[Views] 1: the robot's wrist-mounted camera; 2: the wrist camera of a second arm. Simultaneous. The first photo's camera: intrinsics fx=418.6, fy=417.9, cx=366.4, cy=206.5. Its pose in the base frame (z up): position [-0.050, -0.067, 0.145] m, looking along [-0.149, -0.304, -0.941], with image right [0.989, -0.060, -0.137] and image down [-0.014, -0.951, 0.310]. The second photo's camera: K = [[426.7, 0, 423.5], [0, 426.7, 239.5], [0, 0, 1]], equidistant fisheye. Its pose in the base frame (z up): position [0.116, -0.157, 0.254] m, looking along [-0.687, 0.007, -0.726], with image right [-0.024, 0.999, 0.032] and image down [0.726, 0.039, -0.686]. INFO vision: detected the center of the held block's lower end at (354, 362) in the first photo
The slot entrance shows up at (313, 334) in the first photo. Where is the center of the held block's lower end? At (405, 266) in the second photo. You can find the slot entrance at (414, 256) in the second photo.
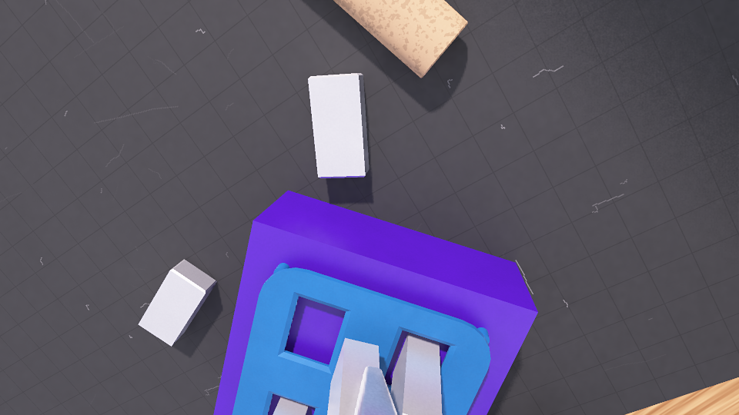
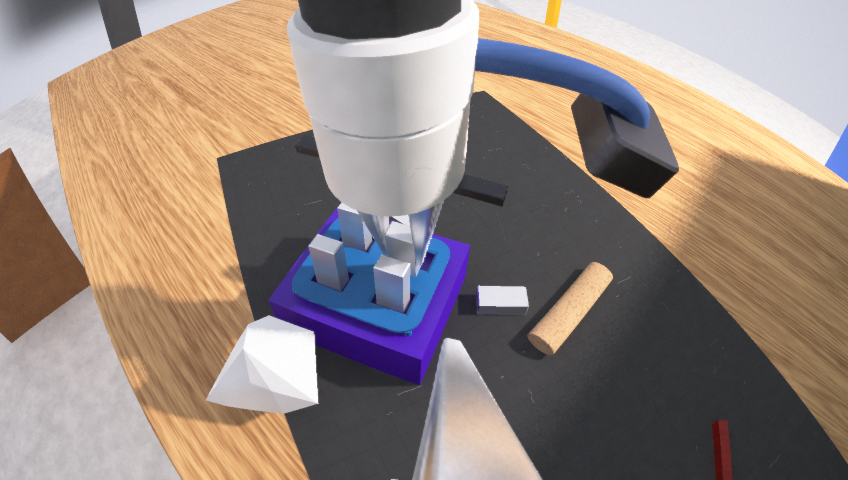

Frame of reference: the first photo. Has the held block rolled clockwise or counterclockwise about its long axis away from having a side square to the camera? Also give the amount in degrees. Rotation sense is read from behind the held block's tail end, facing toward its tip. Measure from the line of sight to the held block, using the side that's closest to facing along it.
Clockwise, 13°
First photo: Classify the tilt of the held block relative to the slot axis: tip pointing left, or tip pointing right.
Left
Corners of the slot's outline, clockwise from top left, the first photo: (297, 297), (345, 313), (327, 368), (282, 353)
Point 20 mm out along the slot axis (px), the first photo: (297, 369)
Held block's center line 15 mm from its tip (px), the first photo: (353, 394)
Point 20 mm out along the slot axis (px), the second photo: (415, 238)
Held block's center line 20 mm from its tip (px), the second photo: (404, 250)
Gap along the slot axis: 8.3 mm
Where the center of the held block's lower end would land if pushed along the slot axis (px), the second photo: (405, 273)
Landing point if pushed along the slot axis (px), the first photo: (357, 348)
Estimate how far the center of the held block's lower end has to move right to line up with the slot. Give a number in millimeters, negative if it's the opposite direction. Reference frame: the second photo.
6.4
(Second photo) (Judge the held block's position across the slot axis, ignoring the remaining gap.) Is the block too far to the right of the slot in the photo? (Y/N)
N
